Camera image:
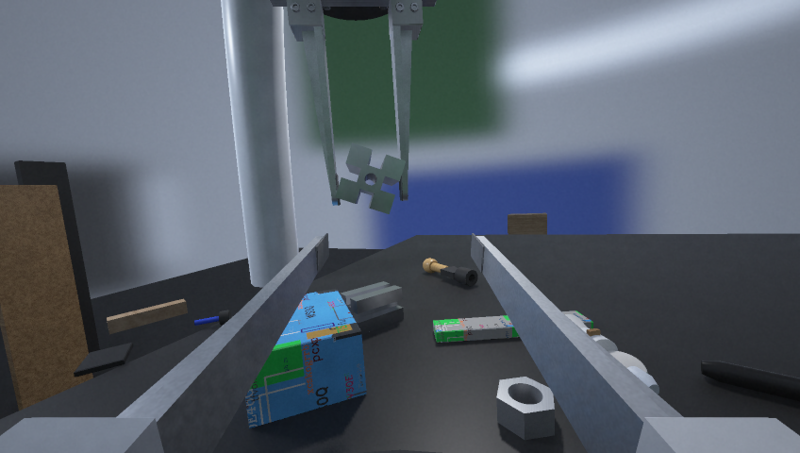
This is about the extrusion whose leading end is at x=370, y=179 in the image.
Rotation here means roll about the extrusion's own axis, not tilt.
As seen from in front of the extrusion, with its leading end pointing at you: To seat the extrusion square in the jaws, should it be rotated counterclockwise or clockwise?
Counterclockwise
